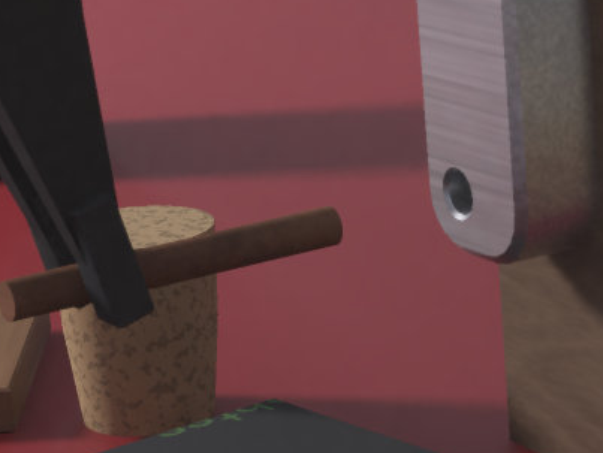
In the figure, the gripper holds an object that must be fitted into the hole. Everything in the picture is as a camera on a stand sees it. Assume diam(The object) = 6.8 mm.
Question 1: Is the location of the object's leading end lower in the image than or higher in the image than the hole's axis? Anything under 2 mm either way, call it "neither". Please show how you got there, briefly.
Leading end at (332, 225), hole at (457, 193)
Gap along the axis ≈ 25.1 mm
Pushed straight in, it lands at (458, 196)
Its miss has a component of 2.9 px toward the bottom of the picture
Scale that way ≈ 5.84 px/mm
Offset = 2.9 / 5.84 = 0.5 mm
Final answer: neither
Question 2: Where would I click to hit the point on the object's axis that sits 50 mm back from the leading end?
(67, 287)
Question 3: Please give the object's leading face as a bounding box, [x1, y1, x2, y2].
[321, 205, 342, 244]
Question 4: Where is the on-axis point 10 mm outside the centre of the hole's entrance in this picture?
(407, 205)
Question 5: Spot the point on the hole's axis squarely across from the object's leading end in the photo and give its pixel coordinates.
(331, 222)
